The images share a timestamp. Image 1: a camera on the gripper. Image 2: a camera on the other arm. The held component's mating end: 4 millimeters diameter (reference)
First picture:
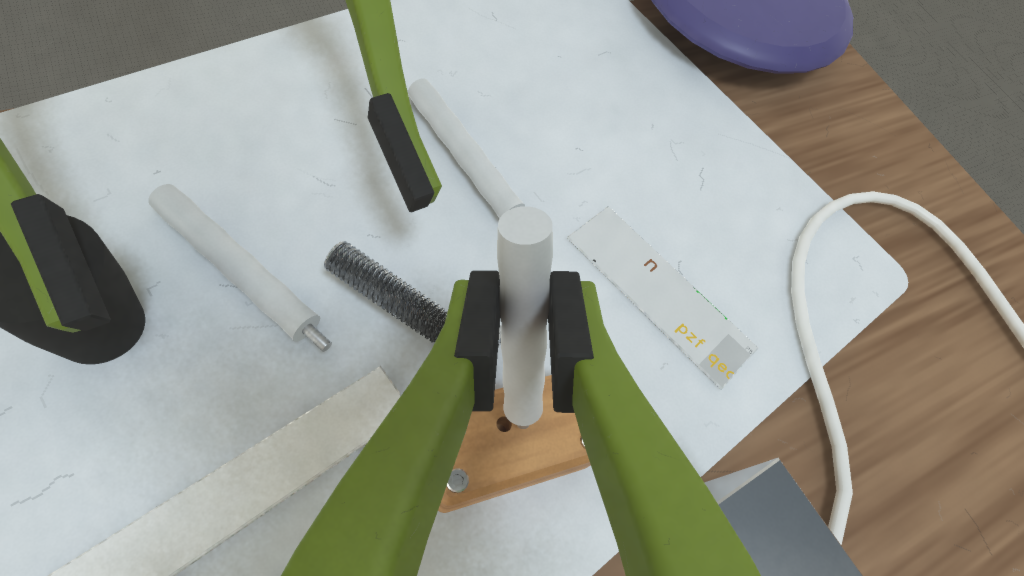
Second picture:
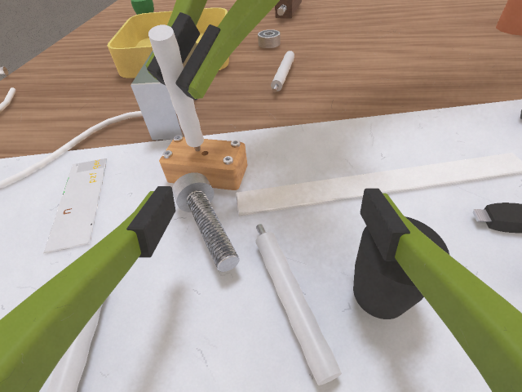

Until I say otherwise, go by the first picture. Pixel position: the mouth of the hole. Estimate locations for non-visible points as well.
[504, 424]
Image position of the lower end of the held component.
[523, 423]
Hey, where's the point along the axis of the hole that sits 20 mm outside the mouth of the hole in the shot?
[517, 405]
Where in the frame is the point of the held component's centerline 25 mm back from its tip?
[523, 378]
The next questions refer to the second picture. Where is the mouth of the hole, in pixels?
[204, 153]
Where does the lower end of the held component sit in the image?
[197, 148]
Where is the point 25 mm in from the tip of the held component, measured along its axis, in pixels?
[189, 122]
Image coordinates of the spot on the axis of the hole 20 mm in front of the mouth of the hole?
[198, 126]
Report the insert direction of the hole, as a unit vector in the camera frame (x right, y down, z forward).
[0.06, 0.69, 0.73]
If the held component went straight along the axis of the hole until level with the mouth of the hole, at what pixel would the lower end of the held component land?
[198, 151]
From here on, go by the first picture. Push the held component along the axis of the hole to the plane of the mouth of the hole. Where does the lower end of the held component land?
[521, 424]
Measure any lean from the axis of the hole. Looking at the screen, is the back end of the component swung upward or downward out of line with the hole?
upward
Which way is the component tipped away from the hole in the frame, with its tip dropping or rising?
dropping
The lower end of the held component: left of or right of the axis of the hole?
Right
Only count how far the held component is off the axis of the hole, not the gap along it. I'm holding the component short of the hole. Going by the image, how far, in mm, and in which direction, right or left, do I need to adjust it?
5 mm, left
